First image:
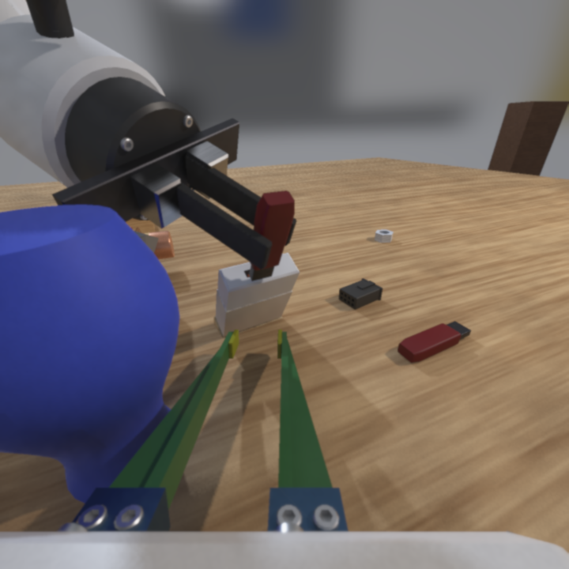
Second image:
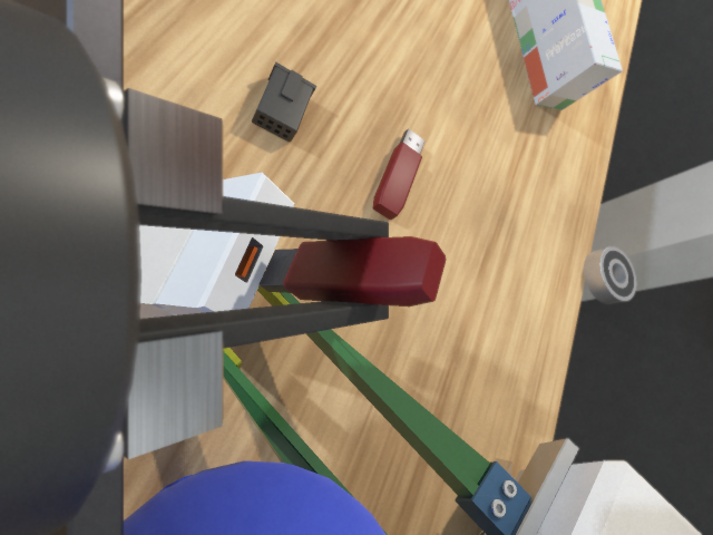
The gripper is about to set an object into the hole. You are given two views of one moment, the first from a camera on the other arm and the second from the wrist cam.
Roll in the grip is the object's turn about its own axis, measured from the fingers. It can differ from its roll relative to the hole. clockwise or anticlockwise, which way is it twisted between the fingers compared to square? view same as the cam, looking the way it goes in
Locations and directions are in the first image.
clockwise
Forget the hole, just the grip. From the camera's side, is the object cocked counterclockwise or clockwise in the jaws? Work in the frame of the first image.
clockwise
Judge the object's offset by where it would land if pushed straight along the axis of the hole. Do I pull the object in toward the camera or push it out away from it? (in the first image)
Push it out away from the camera, 4.9 mm.
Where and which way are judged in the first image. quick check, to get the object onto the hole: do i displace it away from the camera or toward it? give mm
away from the camera, 4.9 mm
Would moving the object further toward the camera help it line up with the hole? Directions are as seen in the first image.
No
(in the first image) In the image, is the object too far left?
No
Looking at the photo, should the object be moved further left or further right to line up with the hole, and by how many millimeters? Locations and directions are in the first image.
Further left, 3.2 mm
